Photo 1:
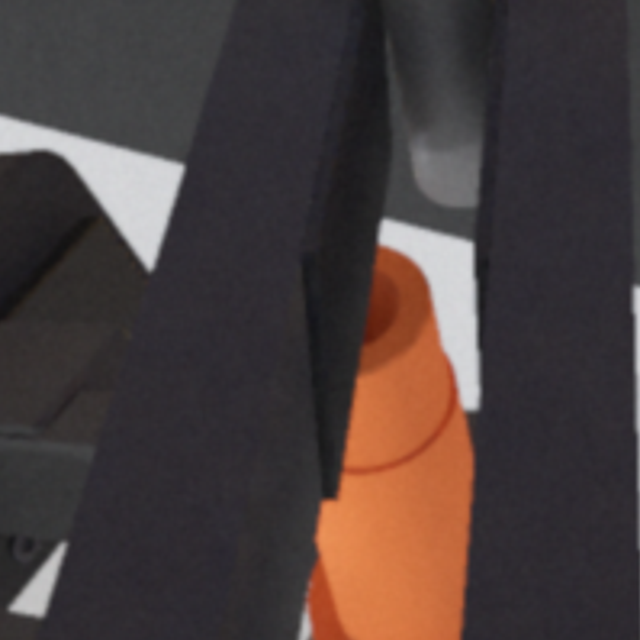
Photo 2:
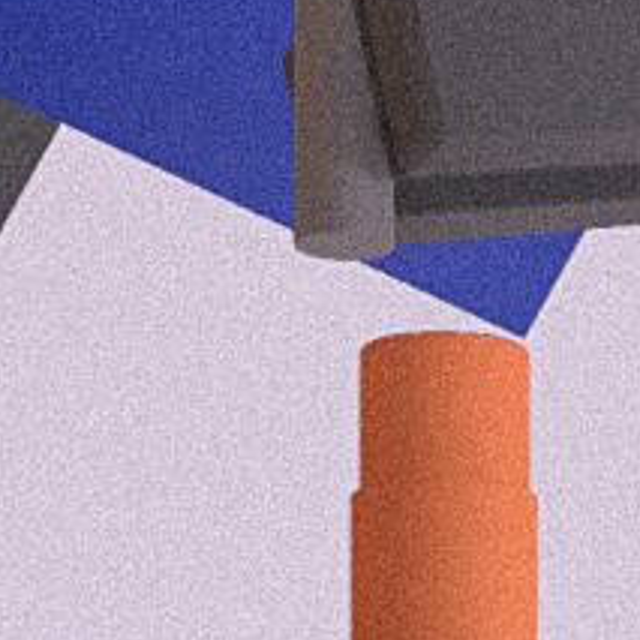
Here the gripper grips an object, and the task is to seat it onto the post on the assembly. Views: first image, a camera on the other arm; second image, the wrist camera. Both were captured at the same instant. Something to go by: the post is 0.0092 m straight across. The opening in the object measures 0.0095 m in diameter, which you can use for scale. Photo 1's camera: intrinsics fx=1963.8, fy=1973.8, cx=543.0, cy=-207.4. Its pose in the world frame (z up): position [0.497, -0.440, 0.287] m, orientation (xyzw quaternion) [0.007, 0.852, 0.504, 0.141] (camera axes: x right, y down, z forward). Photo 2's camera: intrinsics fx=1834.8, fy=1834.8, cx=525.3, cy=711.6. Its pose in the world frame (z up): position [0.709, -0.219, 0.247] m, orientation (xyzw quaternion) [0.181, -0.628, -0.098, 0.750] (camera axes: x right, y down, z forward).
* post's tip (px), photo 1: (467, 166)
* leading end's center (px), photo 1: (348, 306)
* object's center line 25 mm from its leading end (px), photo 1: (388, 471)
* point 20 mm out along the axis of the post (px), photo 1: (493, 312)
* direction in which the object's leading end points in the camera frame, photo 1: [-0.09, -0.79, -0.60]
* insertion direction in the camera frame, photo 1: [-0.09, -0.79, -0.60]
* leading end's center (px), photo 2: (444, 350)
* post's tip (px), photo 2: (343, 247)
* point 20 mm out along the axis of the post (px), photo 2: (342, 460)
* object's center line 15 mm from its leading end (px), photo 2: (444, 519)
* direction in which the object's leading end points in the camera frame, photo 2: [0.00, -1.00, 0.04]
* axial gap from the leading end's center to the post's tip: 12 mm
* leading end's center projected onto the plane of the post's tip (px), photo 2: (445, 220)
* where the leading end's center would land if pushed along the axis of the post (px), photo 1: (327, 219)
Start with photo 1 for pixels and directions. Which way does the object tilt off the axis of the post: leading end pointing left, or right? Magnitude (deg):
0°
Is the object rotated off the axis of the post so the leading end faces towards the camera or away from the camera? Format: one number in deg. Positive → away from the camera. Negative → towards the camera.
0
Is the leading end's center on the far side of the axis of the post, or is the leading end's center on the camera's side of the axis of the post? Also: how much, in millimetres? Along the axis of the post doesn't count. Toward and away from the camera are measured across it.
2 mm to the camera's side
